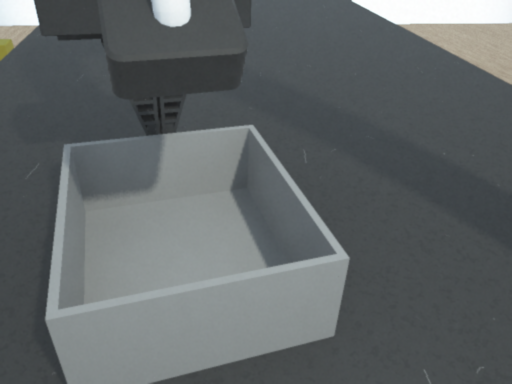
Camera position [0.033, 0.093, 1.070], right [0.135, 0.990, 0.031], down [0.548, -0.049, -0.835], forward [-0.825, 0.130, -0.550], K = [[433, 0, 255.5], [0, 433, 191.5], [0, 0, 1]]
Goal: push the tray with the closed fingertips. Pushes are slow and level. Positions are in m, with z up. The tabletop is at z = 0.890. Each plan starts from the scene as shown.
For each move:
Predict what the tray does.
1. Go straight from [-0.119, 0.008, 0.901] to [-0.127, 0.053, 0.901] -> It slides, and turns counterclockwise by about 10° (seen from above).
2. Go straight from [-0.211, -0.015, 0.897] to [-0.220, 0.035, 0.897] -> It slides, and turns clockwise by about 15° (seen from above).
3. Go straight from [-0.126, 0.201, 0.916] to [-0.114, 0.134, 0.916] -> It slides, and turns clockwise by about 15° (seen from above).
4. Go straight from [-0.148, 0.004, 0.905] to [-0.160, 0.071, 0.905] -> It slides along with almost no turn.
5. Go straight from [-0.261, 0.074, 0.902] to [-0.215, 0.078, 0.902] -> It slides along with almost no turn.
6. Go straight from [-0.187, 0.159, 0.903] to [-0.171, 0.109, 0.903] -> It slides along with almost no turn.
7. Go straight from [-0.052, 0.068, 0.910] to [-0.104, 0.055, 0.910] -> It slides, and turns clockwise by about 5° (seen from above).
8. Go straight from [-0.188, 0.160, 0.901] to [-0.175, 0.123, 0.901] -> It slides along with almost no turn.
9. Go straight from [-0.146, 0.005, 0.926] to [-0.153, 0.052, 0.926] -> It slides along with almost no turn.
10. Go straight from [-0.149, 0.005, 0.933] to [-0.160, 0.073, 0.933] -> It slides along with almost no turn.
